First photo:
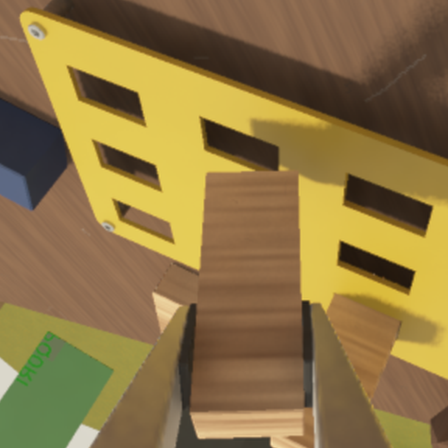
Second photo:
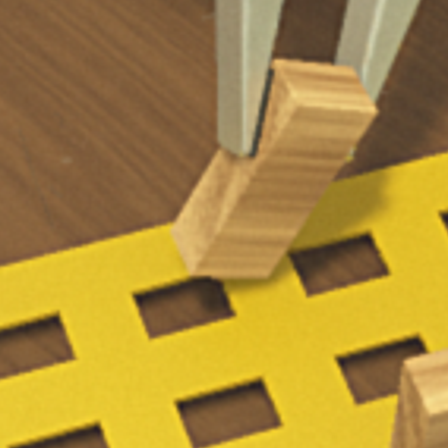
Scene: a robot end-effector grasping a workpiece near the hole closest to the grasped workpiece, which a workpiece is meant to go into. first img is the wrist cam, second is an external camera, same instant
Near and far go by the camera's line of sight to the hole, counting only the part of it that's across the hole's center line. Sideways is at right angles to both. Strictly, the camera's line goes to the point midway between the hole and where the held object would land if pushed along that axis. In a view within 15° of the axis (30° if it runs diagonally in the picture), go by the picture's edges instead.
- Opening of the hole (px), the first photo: [240, 148]
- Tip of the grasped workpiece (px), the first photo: [253, 187]
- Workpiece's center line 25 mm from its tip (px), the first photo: [251, 285]
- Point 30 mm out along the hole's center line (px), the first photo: [177, 247]
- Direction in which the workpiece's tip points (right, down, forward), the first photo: [-0.03, -0.78, 0.63]
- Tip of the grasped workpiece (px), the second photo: [218, 255]
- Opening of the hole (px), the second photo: [183, 304]
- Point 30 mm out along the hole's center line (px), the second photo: [184, 225]
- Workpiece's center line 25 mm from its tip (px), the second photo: [266, 179]
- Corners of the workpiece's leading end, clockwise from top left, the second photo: [169, 231], [245, 234], [266, 279], [190, 276]
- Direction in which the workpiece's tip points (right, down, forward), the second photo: [-0.43, 0.64, 0.63]
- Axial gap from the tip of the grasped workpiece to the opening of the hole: 10.6 mm
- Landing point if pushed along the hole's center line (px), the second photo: [217, 282]
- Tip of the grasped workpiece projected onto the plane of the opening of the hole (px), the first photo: [274, 154]
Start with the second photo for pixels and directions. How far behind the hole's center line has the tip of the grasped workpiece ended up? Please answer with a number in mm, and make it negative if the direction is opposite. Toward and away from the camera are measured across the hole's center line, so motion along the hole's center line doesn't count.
+6.3
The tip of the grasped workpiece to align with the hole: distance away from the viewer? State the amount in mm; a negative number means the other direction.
-6.3
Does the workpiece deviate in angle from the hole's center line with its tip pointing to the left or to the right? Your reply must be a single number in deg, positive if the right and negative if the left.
-24
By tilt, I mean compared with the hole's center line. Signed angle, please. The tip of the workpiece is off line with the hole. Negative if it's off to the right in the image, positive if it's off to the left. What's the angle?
24°
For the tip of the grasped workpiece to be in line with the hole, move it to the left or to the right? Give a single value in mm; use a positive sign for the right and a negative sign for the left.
-7.7
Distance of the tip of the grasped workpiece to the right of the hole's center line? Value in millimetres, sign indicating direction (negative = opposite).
+7.7
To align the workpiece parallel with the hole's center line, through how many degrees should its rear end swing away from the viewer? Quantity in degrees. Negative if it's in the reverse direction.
-11
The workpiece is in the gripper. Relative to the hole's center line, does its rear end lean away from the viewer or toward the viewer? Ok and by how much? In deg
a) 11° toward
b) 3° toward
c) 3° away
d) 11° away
d
